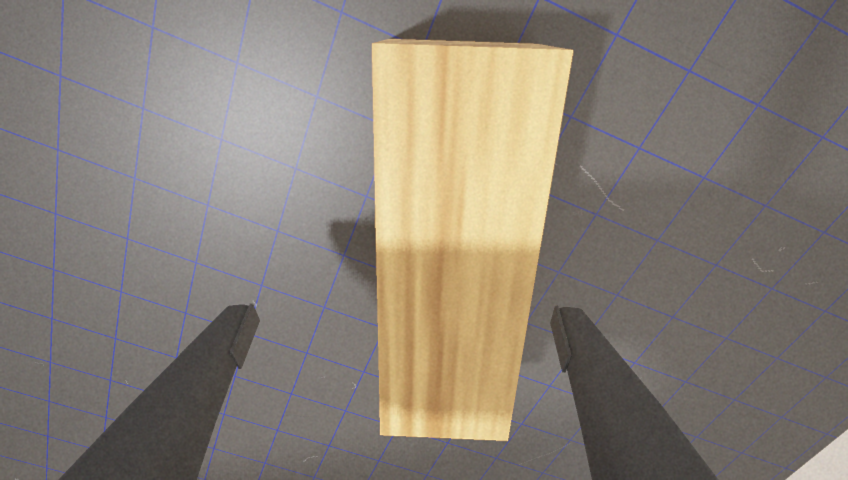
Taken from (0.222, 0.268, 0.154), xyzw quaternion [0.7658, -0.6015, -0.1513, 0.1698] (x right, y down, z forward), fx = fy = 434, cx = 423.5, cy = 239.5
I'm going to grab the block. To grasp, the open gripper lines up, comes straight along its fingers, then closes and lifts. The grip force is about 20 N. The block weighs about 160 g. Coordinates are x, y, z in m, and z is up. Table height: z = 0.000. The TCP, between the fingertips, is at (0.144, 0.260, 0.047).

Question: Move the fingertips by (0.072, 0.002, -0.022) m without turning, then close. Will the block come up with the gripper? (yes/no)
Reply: yes

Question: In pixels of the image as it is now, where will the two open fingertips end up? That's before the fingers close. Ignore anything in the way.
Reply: (297, 55) and (624, 52)

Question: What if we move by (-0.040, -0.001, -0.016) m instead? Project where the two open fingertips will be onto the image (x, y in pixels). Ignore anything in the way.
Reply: (268, 371) and (506, 374)
